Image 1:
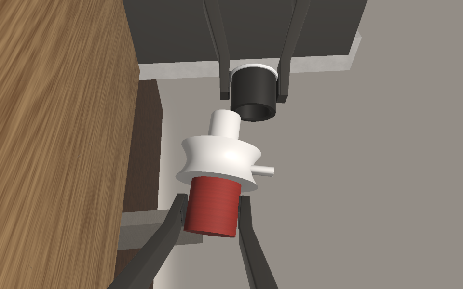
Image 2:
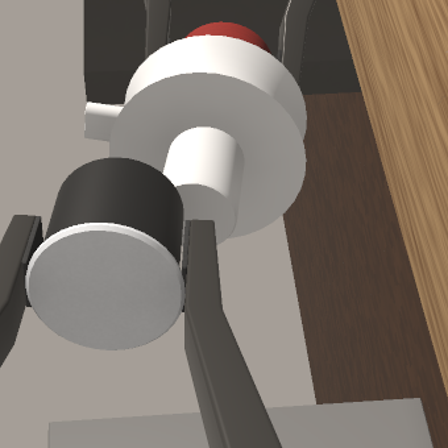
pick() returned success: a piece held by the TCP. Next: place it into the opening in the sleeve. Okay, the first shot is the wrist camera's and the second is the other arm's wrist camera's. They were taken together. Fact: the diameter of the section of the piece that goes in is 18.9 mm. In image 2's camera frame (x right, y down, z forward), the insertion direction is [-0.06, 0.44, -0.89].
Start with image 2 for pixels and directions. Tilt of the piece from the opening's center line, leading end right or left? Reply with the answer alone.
left
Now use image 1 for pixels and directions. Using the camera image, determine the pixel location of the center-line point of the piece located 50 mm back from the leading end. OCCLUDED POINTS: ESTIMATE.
(215, 194)
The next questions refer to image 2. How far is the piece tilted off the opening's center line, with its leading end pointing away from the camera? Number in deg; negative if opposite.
1
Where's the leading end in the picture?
(195, 216)
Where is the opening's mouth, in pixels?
(119, 211)
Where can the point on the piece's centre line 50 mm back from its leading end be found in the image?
(216, 105)
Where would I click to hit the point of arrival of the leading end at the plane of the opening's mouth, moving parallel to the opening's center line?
(194, 222)
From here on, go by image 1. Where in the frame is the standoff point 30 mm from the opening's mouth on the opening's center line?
(251, 159)
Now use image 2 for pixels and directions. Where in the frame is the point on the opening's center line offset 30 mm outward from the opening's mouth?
(133, 139)
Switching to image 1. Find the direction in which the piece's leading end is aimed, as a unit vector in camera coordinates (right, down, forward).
[0.12, -0.94, 0.33]
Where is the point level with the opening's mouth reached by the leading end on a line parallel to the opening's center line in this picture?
(226, 113)
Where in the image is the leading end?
(226, 115)
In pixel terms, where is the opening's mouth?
(252, 112)
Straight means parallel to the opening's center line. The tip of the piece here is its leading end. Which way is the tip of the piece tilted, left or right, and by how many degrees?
Right, 5 degrees
